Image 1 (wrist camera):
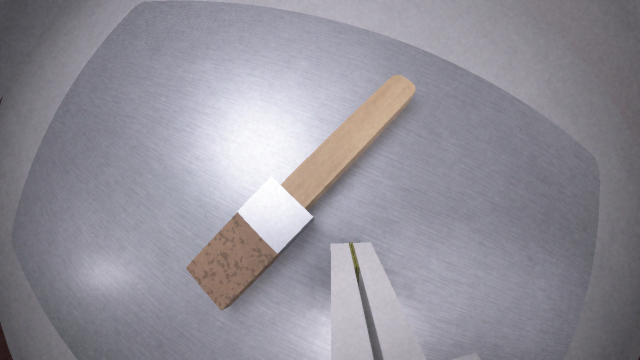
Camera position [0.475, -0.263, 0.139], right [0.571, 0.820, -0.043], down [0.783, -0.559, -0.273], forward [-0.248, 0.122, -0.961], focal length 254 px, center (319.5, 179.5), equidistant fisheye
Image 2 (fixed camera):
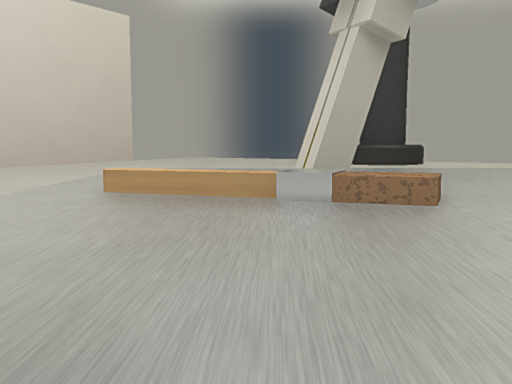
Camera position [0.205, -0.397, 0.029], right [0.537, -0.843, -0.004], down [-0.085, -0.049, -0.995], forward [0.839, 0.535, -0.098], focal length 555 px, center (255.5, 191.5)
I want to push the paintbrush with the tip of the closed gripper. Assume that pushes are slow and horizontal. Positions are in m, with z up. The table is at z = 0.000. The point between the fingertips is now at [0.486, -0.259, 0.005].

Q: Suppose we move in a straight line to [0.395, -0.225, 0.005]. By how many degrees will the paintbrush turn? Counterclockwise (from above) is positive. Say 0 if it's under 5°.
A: 32

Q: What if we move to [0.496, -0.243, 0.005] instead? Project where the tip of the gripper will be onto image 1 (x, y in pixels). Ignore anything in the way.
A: [385, 260]
